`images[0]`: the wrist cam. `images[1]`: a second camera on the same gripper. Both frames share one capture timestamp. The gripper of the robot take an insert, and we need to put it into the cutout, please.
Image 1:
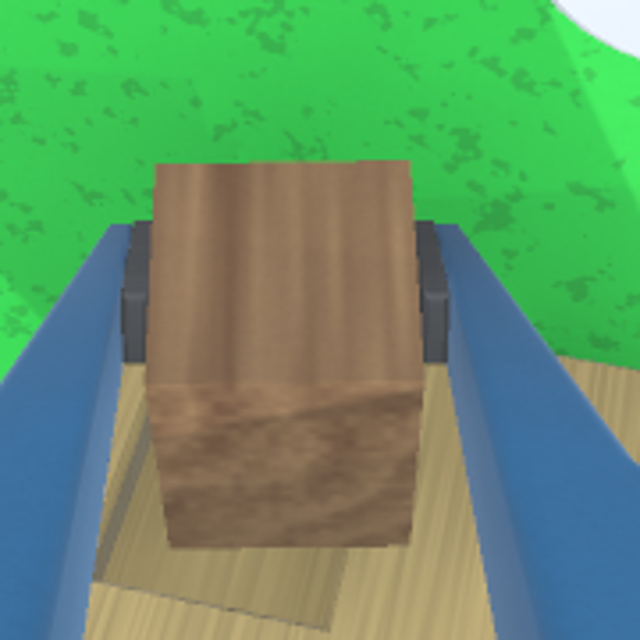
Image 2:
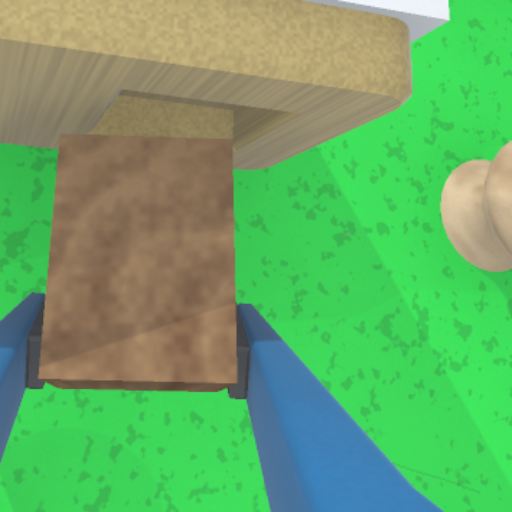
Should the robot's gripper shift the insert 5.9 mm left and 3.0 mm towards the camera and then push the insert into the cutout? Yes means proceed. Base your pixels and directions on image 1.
No. Swing the insert's rear end 7.8° away from the camera, pivoting on its leading end. Roll it 13.4° clockwise, as seen from its rear end. Then make that move, and push it straight in.
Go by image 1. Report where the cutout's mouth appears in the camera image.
(233, 499)
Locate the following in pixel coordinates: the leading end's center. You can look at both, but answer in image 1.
(288, 441)
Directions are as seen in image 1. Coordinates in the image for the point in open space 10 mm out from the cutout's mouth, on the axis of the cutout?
(232, 442)
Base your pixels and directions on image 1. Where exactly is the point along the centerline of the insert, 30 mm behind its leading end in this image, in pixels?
(283, 281)
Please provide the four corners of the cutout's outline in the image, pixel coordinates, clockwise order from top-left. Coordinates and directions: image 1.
(153, 389), (369, 430), (322, 622), (87, 572)
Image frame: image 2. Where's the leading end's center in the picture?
(145, 165)
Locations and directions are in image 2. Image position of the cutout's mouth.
(185, 124)
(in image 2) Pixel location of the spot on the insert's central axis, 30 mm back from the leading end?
(138, 368)
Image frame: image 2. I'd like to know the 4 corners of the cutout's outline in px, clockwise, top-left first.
(124, 91), (293, 114), (232, 149), (93, 132)
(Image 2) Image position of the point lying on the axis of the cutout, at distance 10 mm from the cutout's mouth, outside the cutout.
(182, 187)
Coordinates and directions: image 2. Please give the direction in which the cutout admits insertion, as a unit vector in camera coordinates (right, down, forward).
[0.05, -0.96, 0.29]
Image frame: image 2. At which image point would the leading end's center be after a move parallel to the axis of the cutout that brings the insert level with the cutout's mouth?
(147, 126)
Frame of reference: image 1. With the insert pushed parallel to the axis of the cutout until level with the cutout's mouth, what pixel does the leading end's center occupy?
(287, 476)
